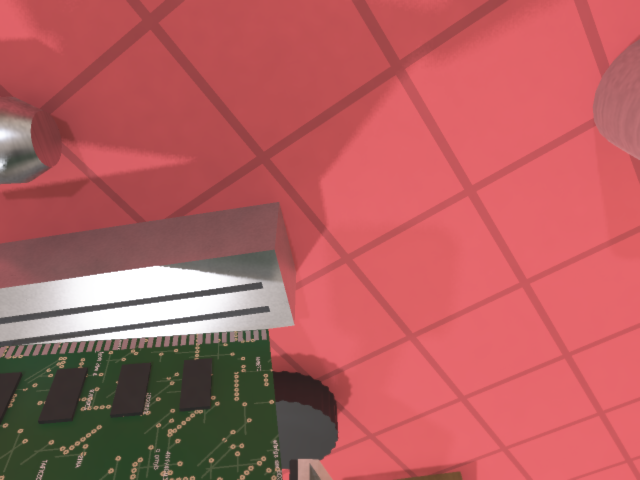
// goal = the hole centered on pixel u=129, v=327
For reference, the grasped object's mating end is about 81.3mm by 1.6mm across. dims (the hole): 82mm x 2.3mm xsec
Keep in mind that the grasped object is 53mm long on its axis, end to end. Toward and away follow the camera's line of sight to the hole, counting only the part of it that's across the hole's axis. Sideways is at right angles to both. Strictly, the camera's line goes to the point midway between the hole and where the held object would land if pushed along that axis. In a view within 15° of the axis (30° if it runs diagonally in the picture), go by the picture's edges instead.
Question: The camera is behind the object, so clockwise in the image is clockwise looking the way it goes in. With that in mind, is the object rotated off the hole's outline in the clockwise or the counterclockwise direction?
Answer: It's rotated off in the clockwise direction.
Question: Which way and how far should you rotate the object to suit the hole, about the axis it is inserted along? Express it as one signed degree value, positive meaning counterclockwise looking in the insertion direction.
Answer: +12°
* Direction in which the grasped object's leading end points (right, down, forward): [-0.15, -0.54, 0.83]
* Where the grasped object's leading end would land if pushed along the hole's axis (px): (124, 299)
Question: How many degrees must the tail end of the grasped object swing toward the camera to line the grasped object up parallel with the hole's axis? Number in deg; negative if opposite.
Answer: -5
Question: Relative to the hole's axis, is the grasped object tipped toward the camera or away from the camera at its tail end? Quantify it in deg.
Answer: Toward, 5°
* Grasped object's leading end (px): (104, 341)
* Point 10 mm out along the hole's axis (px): (118, 353)
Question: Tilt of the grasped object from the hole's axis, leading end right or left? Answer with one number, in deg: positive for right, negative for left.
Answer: -6
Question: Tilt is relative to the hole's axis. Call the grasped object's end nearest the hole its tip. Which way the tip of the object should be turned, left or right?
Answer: It should be turned to the right.
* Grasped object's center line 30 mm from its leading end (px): (72, 449)
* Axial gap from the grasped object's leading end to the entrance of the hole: 15.8 mm
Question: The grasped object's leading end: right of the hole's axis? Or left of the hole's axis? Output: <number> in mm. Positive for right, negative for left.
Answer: -4.4
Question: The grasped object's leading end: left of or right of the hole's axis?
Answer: Left
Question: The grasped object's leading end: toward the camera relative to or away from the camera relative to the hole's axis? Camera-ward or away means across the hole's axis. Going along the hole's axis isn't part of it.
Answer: Toward
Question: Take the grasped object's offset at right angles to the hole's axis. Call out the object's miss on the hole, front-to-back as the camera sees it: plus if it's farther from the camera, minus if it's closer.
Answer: -9.8 mm
